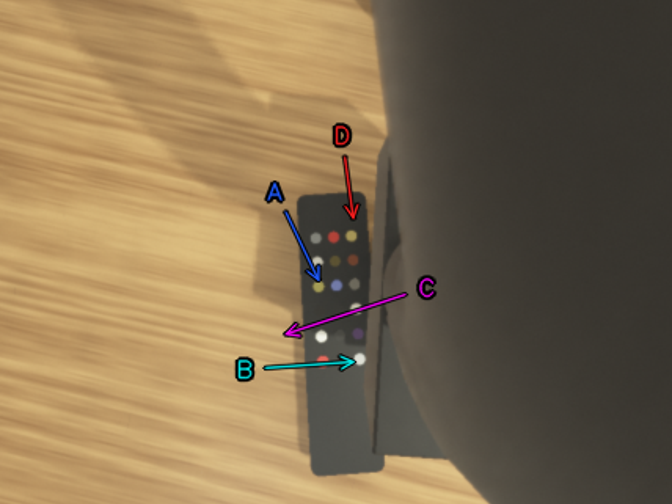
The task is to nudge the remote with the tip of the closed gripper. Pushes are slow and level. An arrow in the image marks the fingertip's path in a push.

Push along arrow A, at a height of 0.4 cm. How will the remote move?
It slides, and turns clockwise by about 10° (seen from above).
